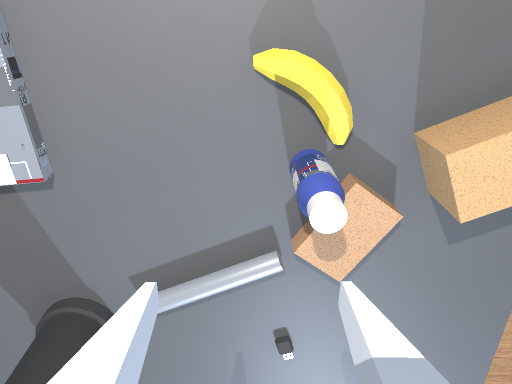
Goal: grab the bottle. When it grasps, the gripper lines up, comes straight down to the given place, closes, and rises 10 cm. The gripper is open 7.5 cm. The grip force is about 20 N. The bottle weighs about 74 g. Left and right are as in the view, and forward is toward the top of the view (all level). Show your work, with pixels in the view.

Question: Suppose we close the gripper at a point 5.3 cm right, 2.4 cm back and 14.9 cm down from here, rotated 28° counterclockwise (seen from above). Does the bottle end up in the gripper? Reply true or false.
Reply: Open fingertips: [274, 215] and [362, 175]
Their height above the table: 8.1 cm
Way in: clear.
The fingers overlap it by 2.4 cm from their tips.
Width at the pads: 3.1 cm
Once gripped, the pads press on it about 25° from head-on.
Weight: about 74 g
Center of mass: [316, 186], 0.8 cm horizontally from the middle of where it's gripped
The pads can hold that.
Answer: true
